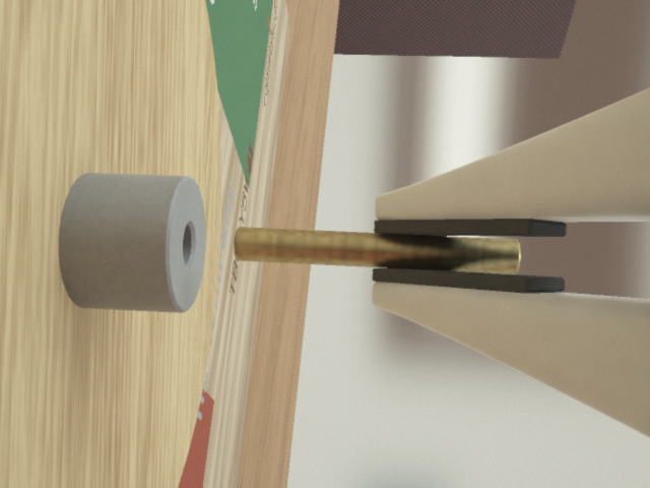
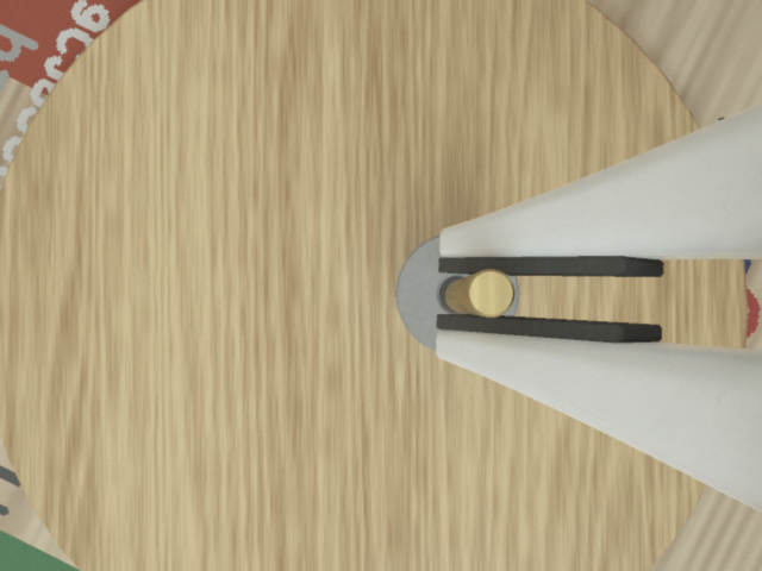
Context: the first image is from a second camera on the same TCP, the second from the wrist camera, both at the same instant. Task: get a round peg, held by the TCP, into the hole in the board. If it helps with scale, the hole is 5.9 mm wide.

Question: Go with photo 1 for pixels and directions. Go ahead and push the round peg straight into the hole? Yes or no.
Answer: Yes. It's lined up and straight, so push it straight in.
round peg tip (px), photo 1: [237, 243]
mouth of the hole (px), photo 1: [189, 244]
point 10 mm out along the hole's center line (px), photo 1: [257, 247]
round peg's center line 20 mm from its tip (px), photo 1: [375, 250]
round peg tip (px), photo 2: [461, 296]
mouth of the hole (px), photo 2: [457, 293]
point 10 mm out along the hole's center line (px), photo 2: [463, 293]
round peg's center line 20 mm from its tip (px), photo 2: [473, 295]
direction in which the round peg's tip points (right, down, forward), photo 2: [0.02, 0.02, 1.00]
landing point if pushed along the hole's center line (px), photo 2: [457, 296]
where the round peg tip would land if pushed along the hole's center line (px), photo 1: [189, 241]
